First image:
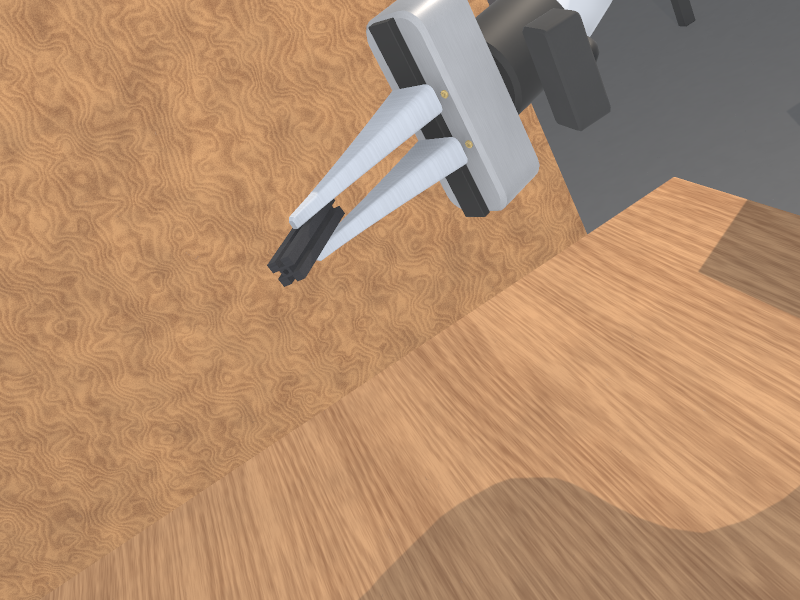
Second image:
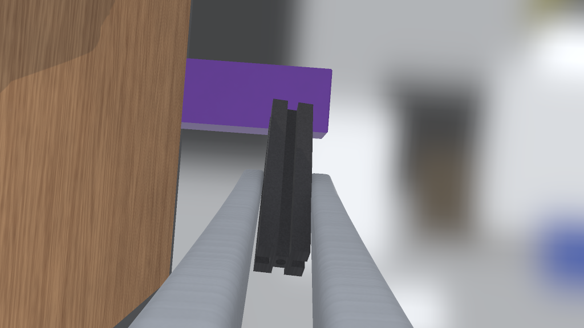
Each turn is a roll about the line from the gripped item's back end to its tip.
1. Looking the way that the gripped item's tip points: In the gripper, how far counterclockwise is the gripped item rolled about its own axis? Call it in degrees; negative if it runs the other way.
-6
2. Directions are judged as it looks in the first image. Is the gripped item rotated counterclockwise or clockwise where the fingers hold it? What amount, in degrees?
Counterclockwise, 6 degrees
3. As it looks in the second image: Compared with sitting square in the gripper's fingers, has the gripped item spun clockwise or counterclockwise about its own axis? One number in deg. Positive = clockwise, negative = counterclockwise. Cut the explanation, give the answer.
6
